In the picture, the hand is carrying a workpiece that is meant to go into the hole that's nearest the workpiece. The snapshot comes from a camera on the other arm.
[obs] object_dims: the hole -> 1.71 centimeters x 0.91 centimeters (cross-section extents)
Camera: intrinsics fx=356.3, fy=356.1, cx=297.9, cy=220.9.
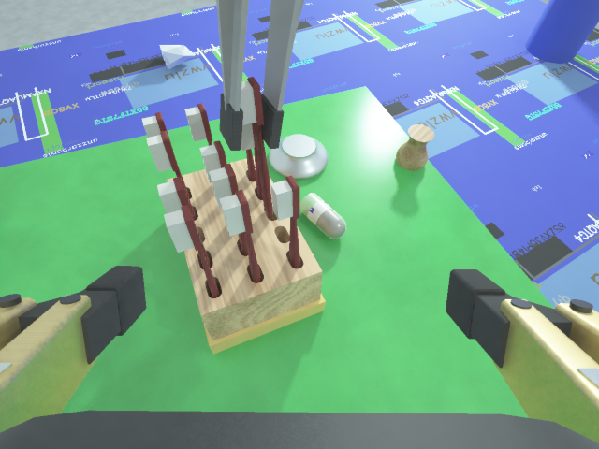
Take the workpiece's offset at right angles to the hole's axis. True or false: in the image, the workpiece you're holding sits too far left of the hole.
True
